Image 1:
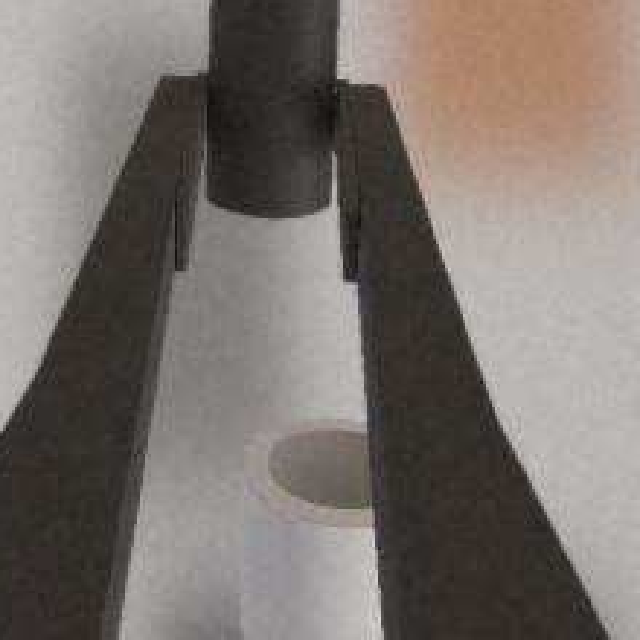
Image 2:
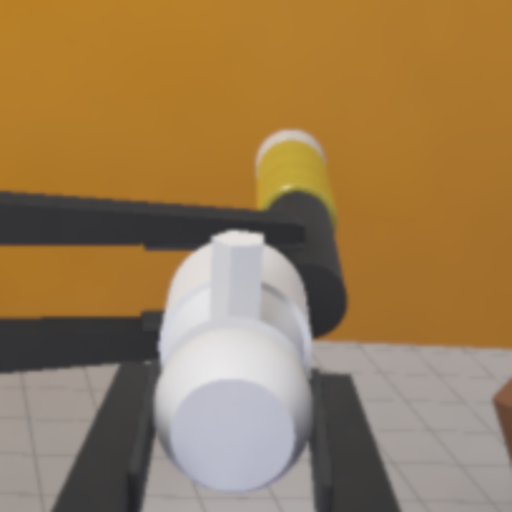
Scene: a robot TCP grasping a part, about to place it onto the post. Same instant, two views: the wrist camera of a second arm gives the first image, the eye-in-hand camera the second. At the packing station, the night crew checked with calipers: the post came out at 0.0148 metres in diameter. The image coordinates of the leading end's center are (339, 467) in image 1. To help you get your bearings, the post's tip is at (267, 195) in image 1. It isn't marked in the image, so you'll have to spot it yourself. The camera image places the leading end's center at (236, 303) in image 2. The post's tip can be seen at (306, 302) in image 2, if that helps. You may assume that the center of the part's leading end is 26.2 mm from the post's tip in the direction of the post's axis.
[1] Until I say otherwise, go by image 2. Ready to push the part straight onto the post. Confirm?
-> No. Move the part 11.7 mm right and 10.1 mm away from the camera. Then guide it straight on.
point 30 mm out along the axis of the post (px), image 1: (258, 433)
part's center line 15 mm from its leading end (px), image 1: (336, 590)
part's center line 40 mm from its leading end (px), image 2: (232, 411)
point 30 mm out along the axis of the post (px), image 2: (314, 370)
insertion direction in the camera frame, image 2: [0.10, -0.30, 0.95]
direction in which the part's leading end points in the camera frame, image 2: [0.10, -0.27, 0.96]
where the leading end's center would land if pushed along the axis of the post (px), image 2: (239, 251)
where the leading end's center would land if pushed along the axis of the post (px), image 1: (351, 241)
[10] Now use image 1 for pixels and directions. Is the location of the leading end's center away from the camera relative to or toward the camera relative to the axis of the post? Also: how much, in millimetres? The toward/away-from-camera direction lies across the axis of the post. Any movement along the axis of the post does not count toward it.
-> toward, 12.2 mm
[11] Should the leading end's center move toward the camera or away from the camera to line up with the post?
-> away
